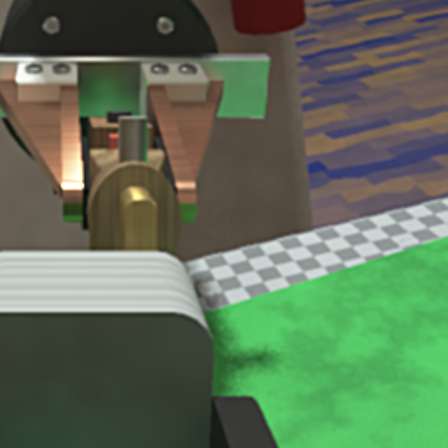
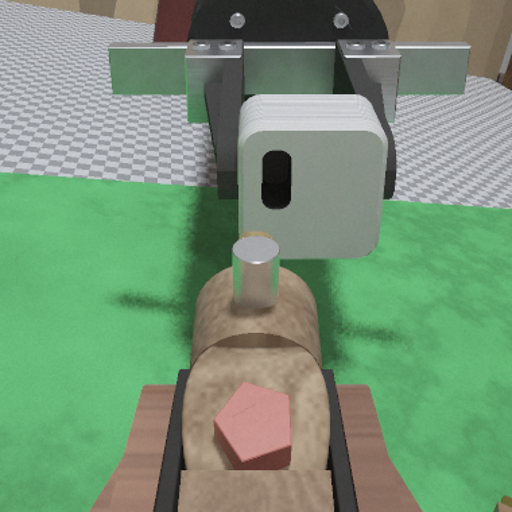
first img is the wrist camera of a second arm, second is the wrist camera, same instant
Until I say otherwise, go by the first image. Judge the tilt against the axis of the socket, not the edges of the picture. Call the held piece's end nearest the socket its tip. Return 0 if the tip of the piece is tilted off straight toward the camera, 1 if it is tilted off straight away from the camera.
0
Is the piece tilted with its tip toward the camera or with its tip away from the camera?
It's tilted 10.8° with its tip toward the camera.
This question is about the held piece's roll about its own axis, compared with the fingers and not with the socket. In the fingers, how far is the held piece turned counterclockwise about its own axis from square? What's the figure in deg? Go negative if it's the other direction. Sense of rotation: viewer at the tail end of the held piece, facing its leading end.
0.0
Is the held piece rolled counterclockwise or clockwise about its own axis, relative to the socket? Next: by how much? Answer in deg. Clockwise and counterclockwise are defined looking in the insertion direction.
0.0°
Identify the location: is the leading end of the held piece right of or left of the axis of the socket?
Right
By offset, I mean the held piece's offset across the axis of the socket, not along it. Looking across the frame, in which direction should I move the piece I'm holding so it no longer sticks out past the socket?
To the left.
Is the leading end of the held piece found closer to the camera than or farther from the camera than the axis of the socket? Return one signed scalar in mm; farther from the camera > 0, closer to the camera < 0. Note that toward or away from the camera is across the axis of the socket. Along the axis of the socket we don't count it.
0
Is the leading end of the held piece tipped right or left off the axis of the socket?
Right
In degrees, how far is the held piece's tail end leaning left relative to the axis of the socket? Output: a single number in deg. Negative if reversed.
2.1
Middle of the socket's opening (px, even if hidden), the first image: x=131, y=329
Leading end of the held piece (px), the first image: x=141, y=236
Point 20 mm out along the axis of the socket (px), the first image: x=119, y=261
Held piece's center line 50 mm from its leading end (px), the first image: x=119, y=184
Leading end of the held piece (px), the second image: x=255, y=259
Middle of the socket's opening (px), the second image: x=276, y=180
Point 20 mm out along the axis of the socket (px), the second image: x=280, y=240
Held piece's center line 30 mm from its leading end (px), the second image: x=255, y=457
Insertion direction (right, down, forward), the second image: [0.00, -0.40, 0.92]
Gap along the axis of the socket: 27 mm
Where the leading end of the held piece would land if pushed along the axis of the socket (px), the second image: x=255, y=174
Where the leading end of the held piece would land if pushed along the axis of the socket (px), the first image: x=162, y=321
